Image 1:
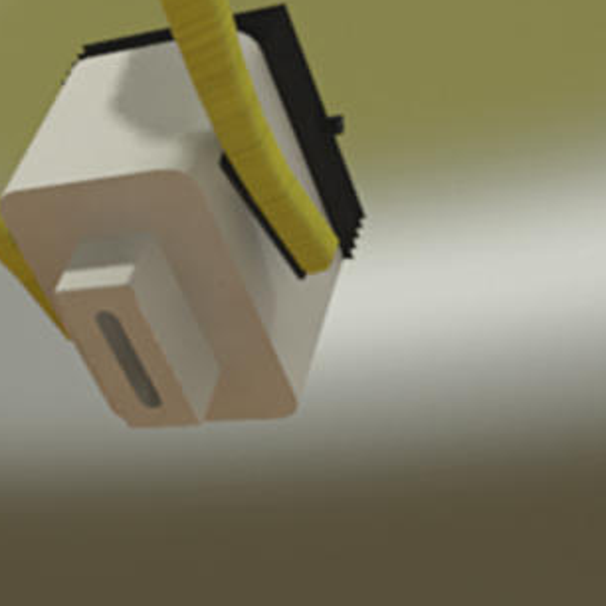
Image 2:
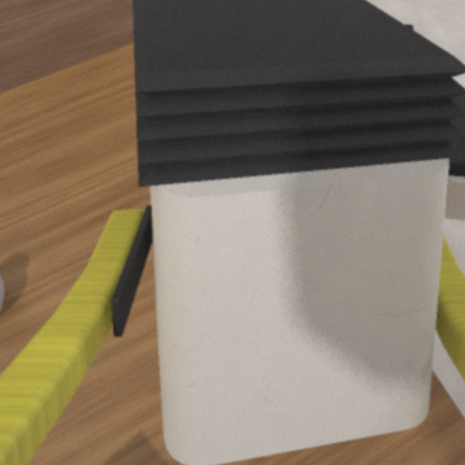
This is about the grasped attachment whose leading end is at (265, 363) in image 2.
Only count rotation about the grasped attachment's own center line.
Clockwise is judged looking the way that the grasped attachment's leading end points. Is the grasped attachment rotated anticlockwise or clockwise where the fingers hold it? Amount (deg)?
anticlockwise, 12 deg
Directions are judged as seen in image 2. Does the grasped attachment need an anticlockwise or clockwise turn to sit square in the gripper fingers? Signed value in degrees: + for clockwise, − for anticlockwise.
+12
